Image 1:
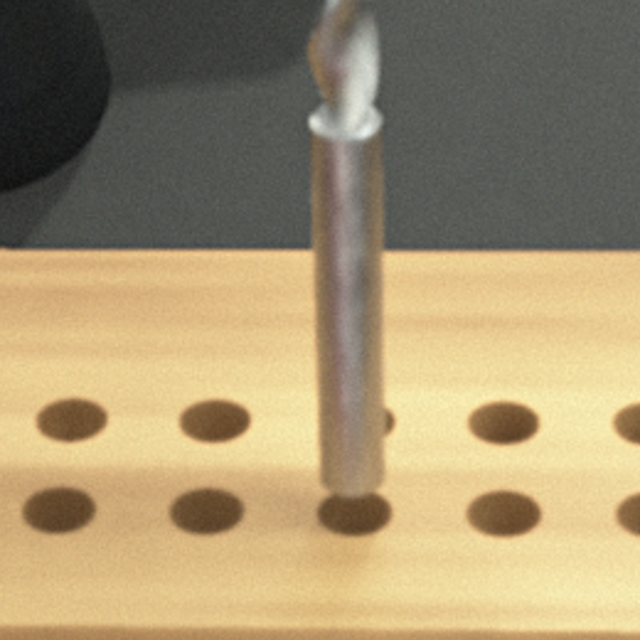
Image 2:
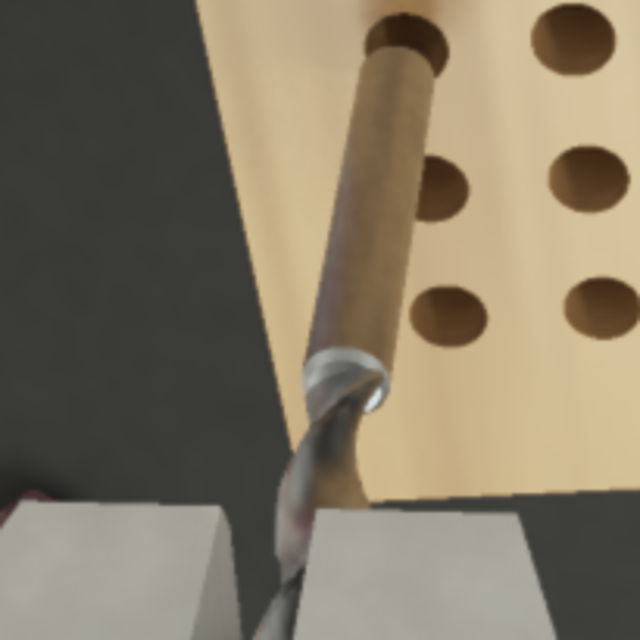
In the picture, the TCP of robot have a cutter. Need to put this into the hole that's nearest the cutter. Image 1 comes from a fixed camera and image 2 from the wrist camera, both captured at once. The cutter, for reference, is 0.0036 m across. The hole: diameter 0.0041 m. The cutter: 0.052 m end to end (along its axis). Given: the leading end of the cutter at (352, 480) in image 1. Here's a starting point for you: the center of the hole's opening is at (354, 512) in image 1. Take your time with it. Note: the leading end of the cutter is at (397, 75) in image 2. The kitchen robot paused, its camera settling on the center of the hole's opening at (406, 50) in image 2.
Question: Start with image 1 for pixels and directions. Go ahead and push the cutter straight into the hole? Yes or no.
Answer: Yes. It's lined up and straight, so push it straight in.
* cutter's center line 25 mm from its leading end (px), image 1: (345, 89)
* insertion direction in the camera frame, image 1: [0.04, 0.81, 0.59]
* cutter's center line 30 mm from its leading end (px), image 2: (326, 495)
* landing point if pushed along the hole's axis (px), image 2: (401, 49)
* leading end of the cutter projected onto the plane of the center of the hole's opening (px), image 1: (353, 515)
